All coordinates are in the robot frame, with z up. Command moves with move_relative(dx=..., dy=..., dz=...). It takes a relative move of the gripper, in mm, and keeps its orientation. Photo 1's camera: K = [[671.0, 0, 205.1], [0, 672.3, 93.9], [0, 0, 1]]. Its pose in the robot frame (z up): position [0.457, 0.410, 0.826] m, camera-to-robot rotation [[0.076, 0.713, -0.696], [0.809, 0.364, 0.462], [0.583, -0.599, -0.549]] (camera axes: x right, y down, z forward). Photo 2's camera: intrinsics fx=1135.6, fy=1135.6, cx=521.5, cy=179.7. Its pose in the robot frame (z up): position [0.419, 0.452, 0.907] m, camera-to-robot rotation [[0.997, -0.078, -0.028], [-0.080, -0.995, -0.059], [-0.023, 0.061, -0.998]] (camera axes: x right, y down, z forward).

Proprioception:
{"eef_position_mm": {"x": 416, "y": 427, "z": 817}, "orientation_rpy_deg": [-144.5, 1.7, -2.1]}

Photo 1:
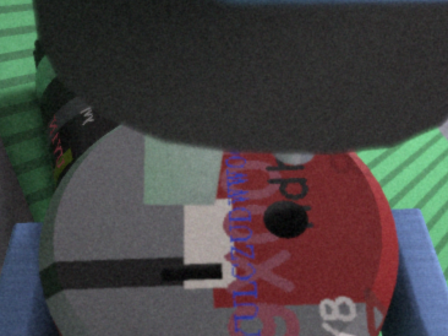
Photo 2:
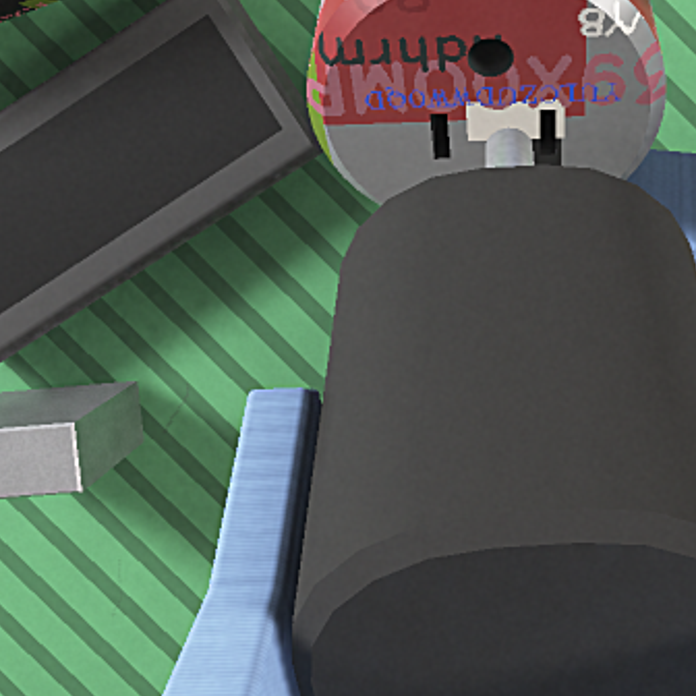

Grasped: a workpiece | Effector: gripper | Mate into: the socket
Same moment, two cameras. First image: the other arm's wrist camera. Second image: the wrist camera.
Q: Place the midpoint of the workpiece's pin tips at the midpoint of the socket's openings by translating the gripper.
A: move_relative(dx=-2, dy=10, dz=-12)
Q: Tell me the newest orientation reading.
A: [-144.5, 1.7, -2.1]
